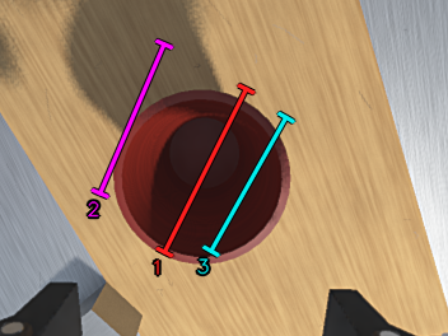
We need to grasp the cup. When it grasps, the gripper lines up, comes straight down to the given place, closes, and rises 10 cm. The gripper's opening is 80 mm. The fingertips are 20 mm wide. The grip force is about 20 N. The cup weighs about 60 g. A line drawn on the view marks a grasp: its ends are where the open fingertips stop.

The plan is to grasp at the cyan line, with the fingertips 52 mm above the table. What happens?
It's held firmly, and lifts cleanly.
